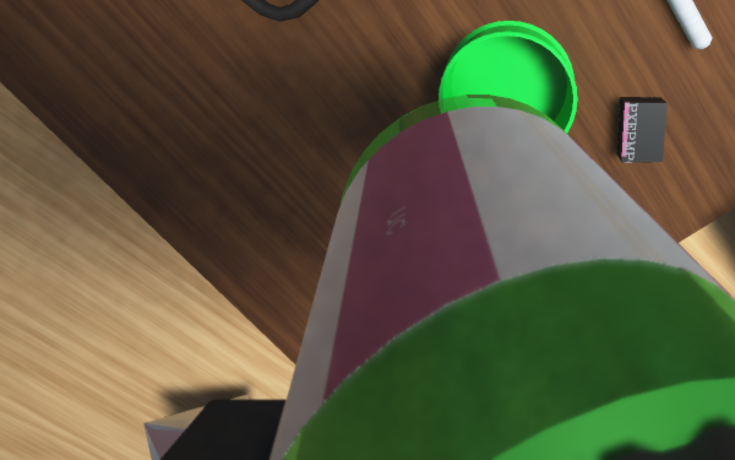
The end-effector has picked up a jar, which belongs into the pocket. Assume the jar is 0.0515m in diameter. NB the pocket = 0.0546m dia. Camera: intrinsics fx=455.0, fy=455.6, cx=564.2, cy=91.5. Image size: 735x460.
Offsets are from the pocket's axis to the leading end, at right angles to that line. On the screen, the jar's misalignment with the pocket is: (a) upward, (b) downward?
(a) upward

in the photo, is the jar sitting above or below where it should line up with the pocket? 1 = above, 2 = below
1

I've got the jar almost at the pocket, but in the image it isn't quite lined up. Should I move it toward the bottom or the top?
bottom

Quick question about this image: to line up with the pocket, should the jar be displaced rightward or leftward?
It should be displaced rightward.

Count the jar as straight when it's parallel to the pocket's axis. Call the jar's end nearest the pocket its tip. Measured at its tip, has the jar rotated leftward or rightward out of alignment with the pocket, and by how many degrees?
Leftward, 13°

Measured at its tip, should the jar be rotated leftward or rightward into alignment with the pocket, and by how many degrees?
Rightward, 13°
